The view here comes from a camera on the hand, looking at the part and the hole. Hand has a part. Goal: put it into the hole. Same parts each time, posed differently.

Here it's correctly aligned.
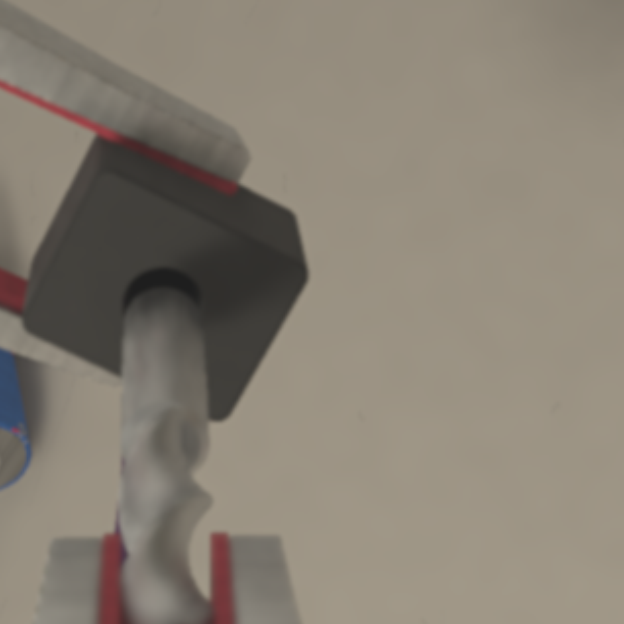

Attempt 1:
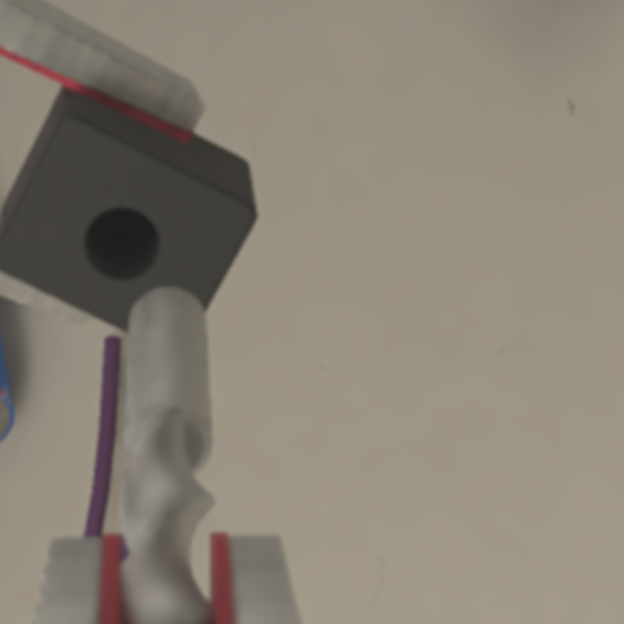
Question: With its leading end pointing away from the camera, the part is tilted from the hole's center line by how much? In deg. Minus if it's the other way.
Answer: 0.0

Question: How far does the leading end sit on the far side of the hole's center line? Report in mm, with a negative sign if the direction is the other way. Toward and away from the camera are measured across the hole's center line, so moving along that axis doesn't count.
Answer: 0.8

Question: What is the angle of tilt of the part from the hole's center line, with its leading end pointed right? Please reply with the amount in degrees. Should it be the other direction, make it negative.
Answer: 0.5
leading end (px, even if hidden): [167, 321]
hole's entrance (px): [121, 244]
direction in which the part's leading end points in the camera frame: [0.00, -0.45, 0.89]

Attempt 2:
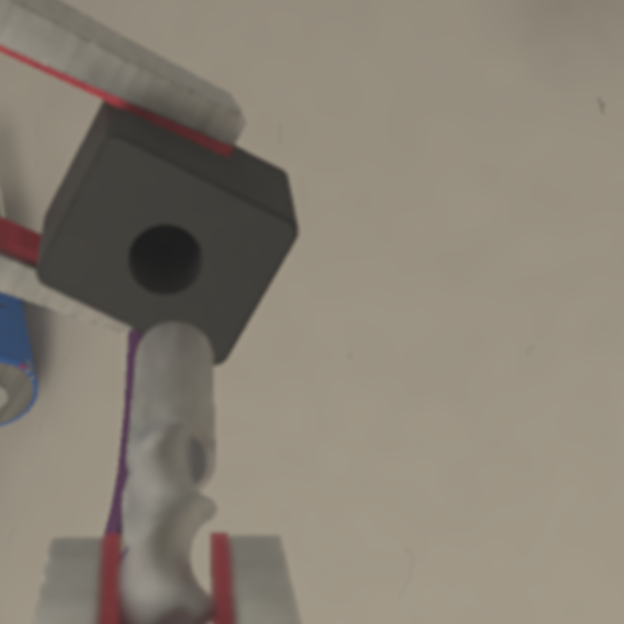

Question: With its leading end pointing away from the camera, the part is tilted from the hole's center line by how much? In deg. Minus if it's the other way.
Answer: 6.2

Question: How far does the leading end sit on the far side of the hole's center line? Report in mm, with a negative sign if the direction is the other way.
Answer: 1.1

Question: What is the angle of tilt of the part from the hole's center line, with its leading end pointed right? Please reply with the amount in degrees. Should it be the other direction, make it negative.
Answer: 1.0
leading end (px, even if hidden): [174, 356]
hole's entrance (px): [165, 260]
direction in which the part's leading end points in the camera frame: [0.01, -0.38, 0.92]

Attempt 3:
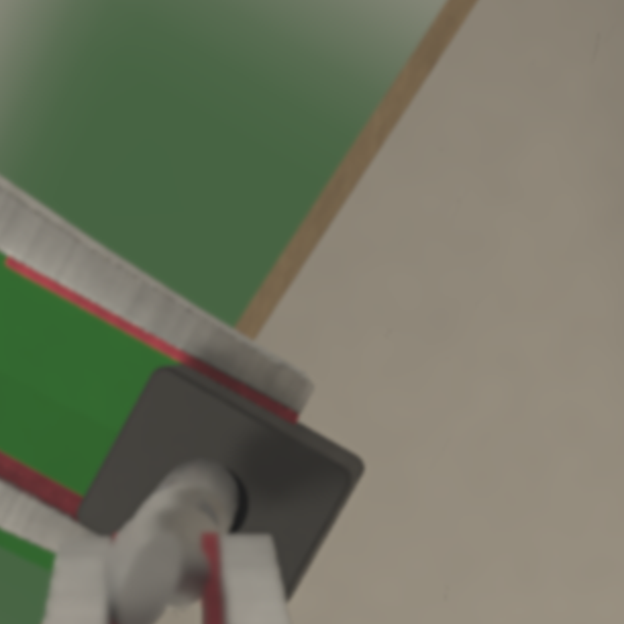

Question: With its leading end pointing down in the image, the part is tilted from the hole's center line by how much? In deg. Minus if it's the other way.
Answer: -0.1

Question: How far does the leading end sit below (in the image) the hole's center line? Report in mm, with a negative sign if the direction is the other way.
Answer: -1.4

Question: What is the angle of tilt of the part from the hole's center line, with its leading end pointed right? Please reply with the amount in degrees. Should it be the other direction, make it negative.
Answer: -6.1
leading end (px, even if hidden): [200, 496]
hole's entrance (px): [209, 503]
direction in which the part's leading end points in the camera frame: [0.07, -0.11, 0.99]

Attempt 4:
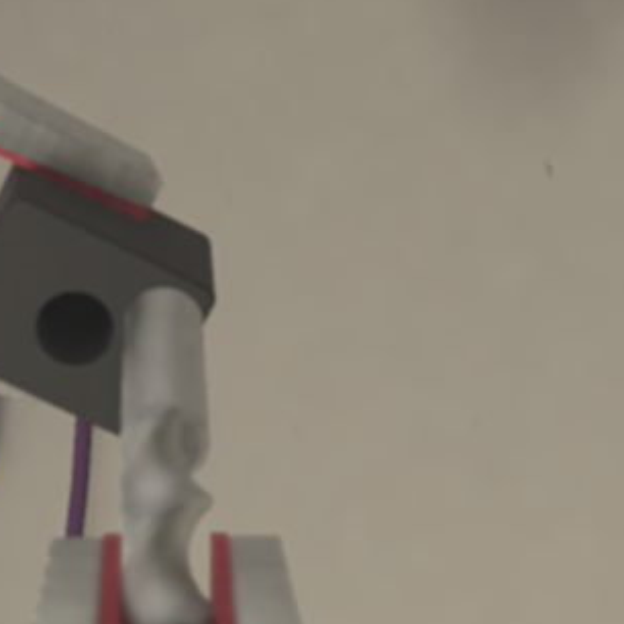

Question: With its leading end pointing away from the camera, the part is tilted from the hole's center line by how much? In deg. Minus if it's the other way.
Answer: 0.0

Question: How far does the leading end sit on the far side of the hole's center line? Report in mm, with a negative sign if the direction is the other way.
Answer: -5.1

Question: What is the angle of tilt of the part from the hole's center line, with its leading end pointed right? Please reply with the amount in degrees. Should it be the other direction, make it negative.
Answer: 0.1
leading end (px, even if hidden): [163, 322]
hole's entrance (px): [74, 328]
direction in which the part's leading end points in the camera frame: [-0.01, -0.45, 0.90]

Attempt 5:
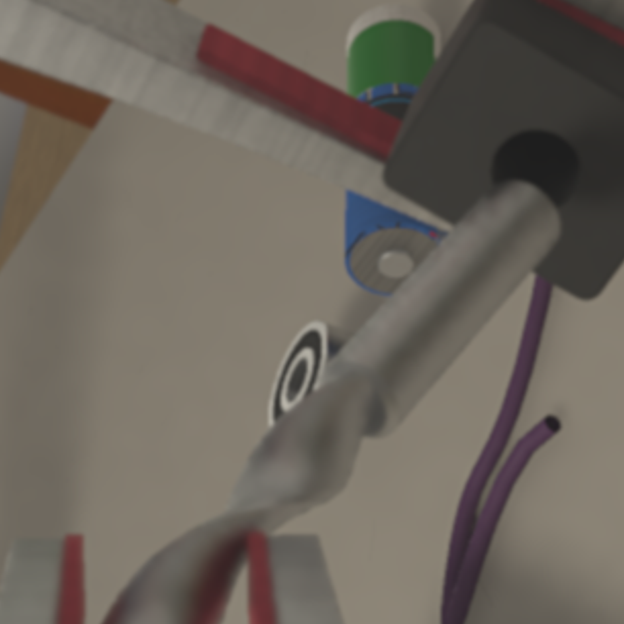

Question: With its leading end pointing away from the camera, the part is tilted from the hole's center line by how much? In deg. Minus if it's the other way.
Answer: -13.4

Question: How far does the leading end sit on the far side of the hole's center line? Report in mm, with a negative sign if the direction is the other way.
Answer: 1.3

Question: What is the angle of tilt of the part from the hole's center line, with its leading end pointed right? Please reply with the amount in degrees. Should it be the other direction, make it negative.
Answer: 18.4
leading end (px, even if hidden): [524, 213]
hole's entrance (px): [535, 171]
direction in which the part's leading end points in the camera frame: [0.56, -0.60, 0.57]

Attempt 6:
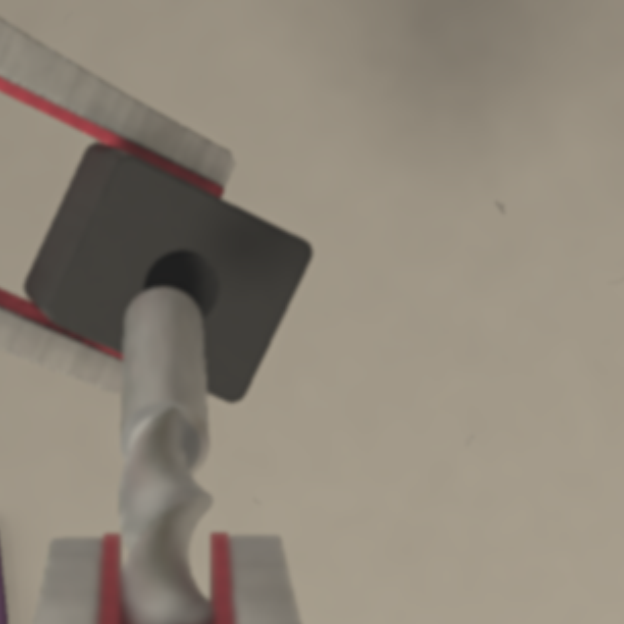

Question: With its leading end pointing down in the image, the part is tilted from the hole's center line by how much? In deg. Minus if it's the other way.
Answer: -10.8

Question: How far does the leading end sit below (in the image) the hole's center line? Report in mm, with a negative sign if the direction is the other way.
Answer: 1.0

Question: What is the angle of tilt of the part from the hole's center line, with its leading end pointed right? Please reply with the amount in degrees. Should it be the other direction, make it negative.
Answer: 11.9
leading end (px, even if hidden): [163, 321]
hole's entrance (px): [181, 288]
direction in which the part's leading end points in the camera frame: [-0.01, -0.45, 0.89]

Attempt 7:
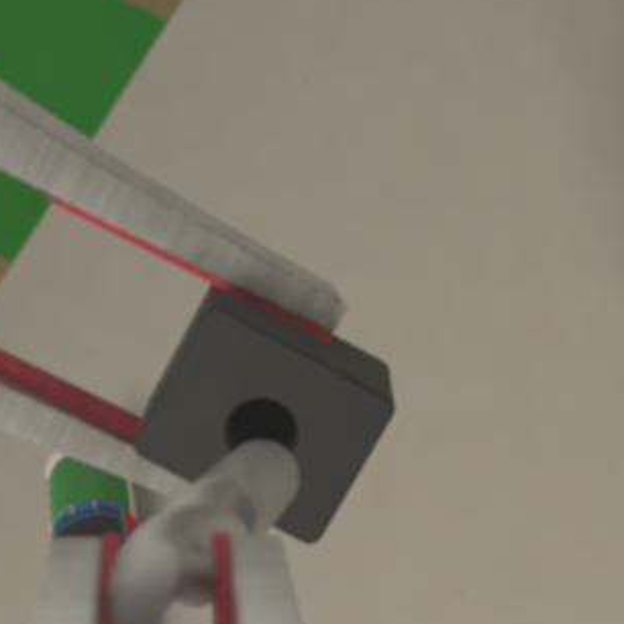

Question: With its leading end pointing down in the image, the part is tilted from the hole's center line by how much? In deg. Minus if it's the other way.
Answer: 9.3

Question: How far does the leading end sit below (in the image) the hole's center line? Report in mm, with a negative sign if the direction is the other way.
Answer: -1.1

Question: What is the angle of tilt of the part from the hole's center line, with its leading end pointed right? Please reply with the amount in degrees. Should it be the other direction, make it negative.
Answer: 5.1
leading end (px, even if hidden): [262, 476]
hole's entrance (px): [261, 433]
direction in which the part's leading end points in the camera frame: [0.16, -0.15, 0.98]
